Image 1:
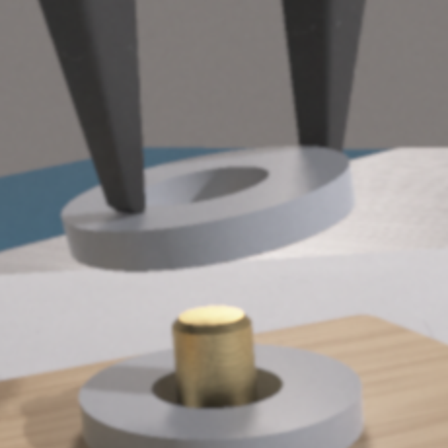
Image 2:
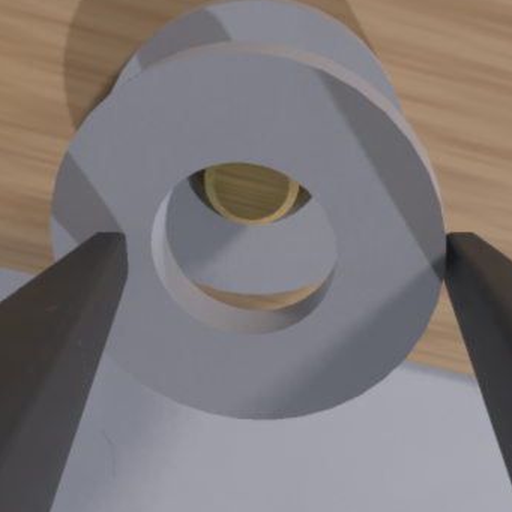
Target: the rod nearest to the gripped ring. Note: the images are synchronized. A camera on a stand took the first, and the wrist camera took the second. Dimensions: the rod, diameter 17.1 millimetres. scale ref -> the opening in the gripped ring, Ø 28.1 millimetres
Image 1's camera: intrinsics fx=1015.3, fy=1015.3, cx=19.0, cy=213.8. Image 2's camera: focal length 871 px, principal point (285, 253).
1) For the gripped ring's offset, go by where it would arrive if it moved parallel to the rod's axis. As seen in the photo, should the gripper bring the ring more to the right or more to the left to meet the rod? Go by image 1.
It should bring it more to the left.
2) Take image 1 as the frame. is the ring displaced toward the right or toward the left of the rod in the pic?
toward the right
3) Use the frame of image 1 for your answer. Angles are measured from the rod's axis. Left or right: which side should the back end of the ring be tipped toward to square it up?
Right
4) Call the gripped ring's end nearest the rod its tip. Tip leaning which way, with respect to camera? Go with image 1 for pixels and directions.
Away from the camera.
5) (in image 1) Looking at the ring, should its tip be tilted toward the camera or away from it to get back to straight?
toward
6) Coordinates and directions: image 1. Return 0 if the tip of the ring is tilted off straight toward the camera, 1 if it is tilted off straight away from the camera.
1
